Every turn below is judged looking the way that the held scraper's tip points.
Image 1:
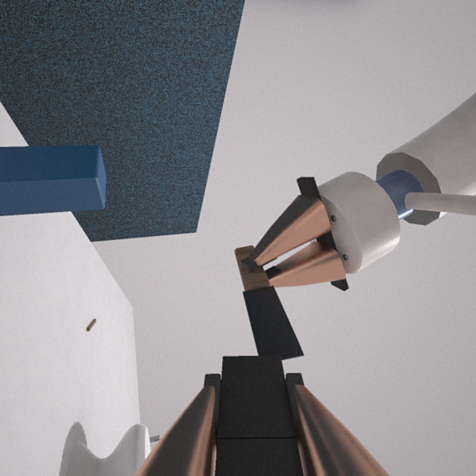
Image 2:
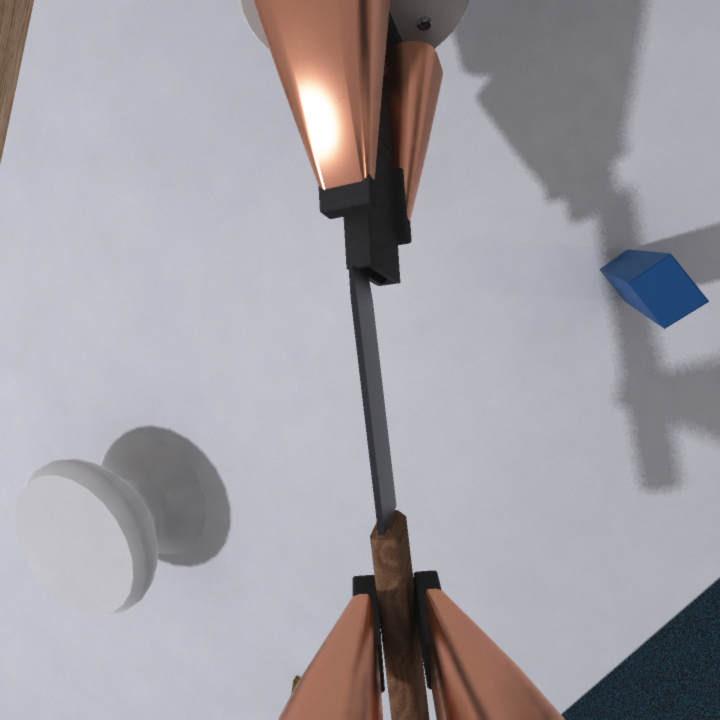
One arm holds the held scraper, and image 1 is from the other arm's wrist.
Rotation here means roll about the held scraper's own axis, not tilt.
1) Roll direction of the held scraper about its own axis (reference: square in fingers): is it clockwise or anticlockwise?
anticlockwise

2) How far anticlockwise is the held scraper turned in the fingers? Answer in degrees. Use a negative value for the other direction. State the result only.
12
